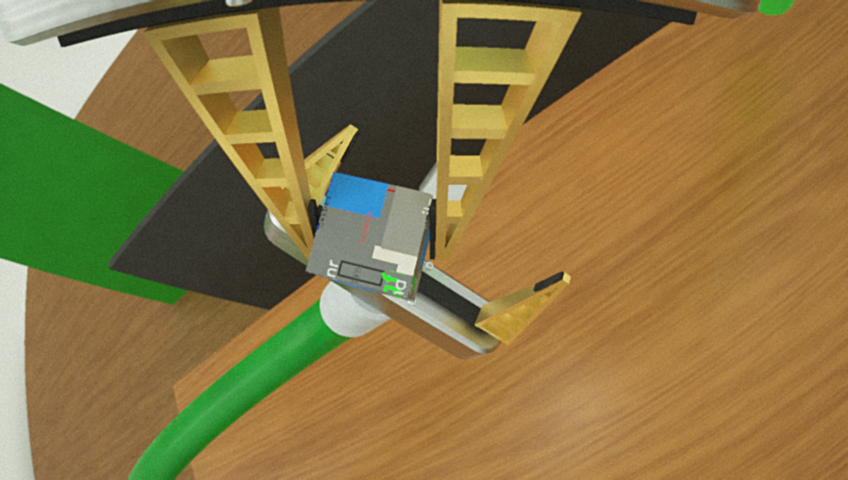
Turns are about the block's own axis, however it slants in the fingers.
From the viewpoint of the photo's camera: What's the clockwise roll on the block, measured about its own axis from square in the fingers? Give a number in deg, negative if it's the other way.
14
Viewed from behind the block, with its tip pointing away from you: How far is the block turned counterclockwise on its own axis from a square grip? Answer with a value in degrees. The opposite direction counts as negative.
-14
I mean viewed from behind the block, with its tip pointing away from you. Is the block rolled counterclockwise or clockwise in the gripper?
clockwise
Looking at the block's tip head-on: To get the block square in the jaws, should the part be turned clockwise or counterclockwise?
clockwise
